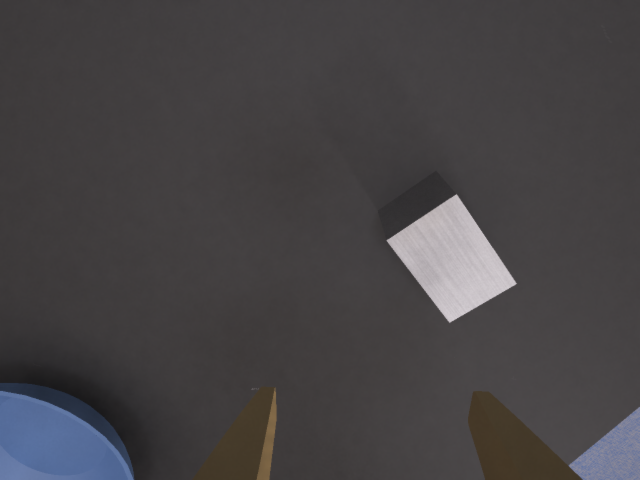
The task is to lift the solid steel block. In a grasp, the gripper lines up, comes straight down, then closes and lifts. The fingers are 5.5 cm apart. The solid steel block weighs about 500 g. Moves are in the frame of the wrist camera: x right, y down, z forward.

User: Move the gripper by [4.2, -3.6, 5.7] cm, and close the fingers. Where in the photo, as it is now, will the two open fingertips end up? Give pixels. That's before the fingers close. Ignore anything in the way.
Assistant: [391, 264] and [524, 266]

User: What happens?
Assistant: The fingers miss it, and close on air.

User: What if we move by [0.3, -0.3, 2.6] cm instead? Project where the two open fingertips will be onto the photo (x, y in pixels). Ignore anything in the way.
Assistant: [291, 365] and [452, 368]

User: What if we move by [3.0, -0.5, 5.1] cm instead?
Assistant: [363, 342] and [501, 344]
